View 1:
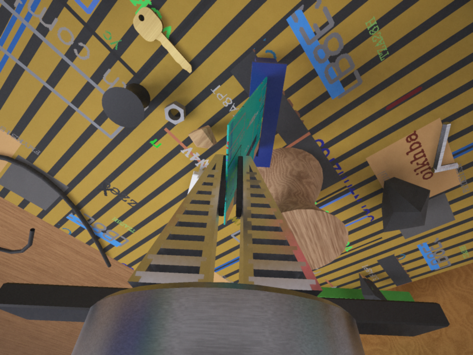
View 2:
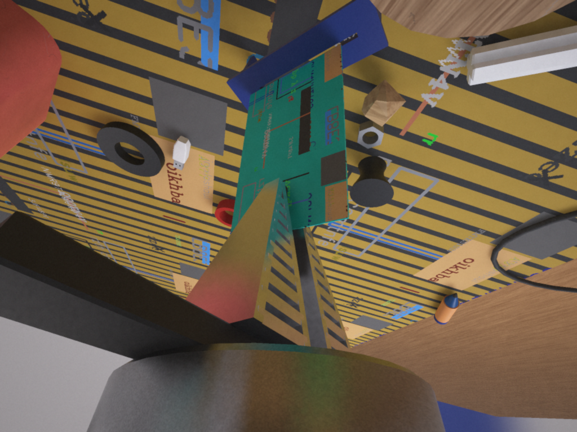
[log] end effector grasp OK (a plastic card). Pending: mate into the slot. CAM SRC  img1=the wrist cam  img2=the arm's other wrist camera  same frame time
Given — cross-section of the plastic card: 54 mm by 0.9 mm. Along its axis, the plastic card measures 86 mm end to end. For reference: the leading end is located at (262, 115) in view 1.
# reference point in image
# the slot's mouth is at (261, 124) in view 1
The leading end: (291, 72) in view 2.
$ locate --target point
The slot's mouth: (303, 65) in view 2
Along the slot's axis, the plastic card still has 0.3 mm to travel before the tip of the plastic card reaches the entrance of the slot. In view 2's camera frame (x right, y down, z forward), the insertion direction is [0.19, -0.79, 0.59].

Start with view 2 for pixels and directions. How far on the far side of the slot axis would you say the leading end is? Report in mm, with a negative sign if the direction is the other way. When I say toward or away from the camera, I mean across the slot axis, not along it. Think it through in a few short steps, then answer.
View 2: leading end at (291, 72), slot at (303, 65)
View 1: leading end at (262, 115), slot at (261, 124)
Let g be the gap along the axis, d the offset away from view 2's camera, and s the offset to the right in view 2
s ≈ -4.4 mm
In view 2 it looks 5.2 mm out along the axis: 0.44 g + 0.9 d + 0.03 s = 5.2
In view 1 it looks -6.3 mm out along the axis: 0.4 g - 0.85 d + 0.35 s = -6.3
Solving: g = 0.3 mm, d = 5.8 mm
Answer: 5.8
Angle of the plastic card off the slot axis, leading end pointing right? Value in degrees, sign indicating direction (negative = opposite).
-12
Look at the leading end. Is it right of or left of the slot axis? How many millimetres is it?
4.4 mm left
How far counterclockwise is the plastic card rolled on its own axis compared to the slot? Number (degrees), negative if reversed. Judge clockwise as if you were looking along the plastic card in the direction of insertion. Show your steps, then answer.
Across its leading end, its midline runs from (252, 94) to (338, 46)
Matched to the slot, that would run from (252, 94) to (338, 46)
So it's rolled about 0°
Answer: 0
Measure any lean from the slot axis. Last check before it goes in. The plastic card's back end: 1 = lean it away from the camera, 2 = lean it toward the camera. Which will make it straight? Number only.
2
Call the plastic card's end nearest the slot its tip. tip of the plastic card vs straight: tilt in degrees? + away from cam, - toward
-9°
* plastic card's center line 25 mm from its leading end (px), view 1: (254, 129)
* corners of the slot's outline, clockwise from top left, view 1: (264, 87), (267, 87), (258, 156), (255, 155)
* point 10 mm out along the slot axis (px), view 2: (300, 75)
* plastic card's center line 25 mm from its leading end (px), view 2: (289, 110)
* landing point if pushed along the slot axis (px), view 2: (291, 72)
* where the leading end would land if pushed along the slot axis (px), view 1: (261, 115)
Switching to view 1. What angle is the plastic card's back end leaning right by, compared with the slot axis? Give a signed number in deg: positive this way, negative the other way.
-14
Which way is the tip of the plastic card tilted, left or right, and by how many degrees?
Right, 14 degrees
